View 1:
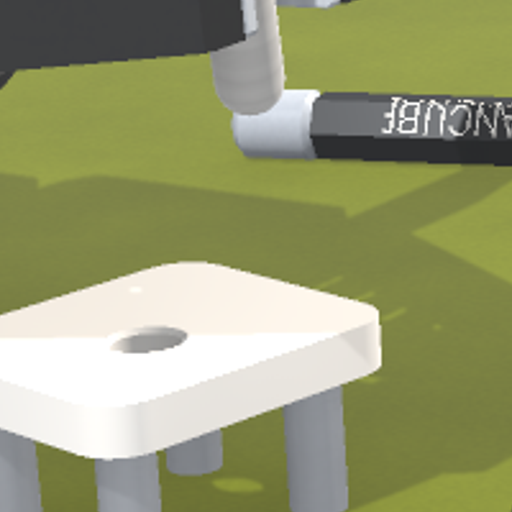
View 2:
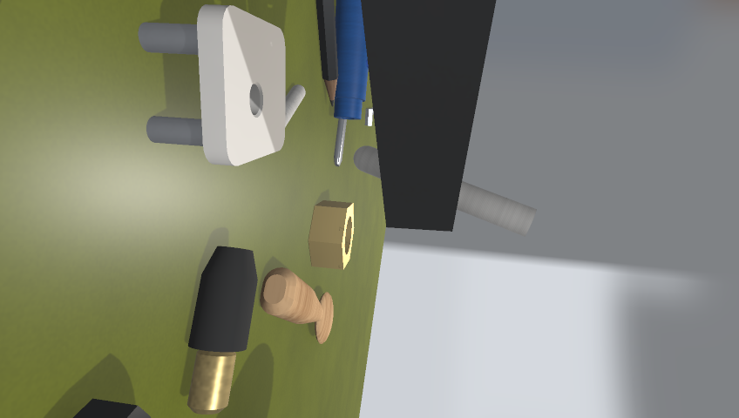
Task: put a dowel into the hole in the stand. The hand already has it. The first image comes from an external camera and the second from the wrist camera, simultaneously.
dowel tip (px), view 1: [253, 108]
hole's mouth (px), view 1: [145, 339]
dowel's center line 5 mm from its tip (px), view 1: [246, 55]
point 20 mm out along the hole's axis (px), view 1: [124, 100]
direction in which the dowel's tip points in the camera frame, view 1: [0.10, 0.72, 0.68]
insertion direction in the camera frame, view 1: [0.06, 0.92, 0.38]
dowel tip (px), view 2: [355, 154]
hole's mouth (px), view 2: [256, 99]
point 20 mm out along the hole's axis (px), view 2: [355, 105]
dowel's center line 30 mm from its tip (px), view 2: [492, 208]
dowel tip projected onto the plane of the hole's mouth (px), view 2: [265, 147]
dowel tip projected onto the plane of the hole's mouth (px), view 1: [270, 348]

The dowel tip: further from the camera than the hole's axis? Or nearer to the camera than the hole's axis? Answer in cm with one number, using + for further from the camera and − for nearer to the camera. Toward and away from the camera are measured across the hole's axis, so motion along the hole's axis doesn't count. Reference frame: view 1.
-0.5

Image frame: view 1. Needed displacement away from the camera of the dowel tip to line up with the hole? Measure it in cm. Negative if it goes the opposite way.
0.5

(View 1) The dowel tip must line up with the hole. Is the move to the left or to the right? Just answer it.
left

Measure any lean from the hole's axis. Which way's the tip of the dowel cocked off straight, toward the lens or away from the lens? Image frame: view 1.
Away

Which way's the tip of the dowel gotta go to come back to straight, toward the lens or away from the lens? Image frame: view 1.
Toward

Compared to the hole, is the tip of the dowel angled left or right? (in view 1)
Right.

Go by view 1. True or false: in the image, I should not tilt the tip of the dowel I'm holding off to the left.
False
